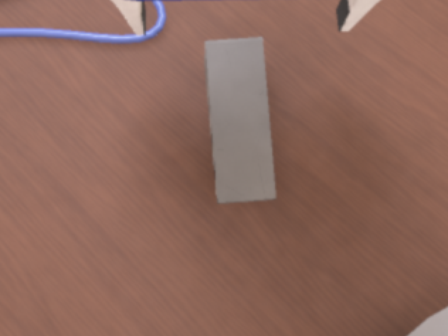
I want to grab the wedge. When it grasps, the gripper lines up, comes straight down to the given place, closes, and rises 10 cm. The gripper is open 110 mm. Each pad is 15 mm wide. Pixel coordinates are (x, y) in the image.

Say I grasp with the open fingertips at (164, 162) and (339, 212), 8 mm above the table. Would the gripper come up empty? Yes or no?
Yes
